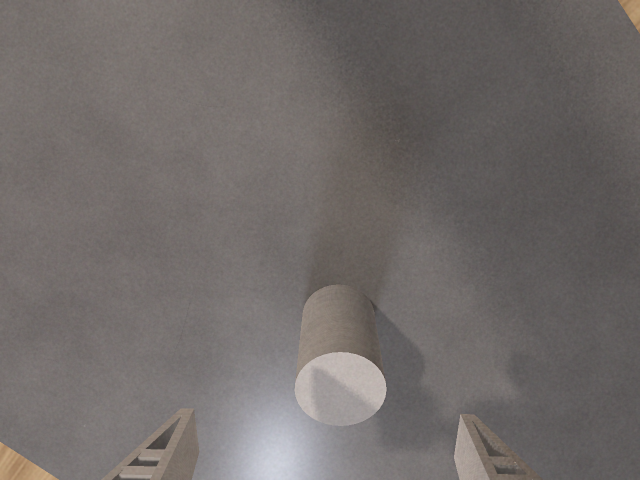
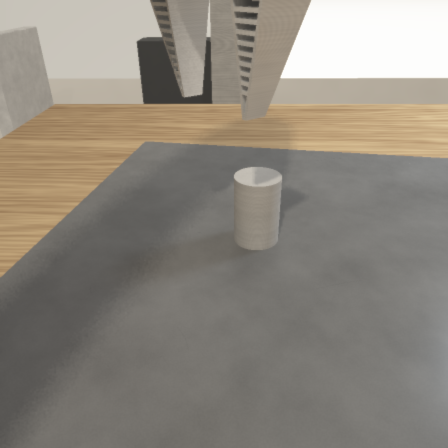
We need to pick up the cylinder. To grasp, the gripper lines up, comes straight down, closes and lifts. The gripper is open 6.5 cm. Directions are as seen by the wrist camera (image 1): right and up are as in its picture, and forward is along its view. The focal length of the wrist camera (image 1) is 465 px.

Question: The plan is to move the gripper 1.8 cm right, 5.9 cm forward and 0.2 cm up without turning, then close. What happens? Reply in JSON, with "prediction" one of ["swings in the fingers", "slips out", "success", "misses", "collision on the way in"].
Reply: {"prediction": "misses"}

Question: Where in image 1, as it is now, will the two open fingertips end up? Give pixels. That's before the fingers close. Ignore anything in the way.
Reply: (286, 361) and (460, 364)
